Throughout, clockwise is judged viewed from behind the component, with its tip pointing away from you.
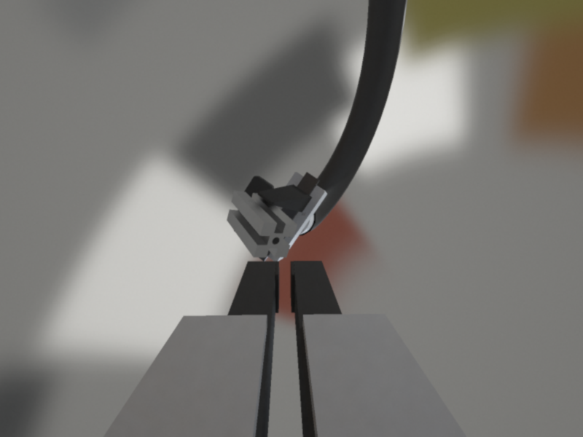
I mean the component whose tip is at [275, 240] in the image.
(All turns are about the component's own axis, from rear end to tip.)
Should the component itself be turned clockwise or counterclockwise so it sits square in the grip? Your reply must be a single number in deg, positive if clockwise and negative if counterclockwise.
-20
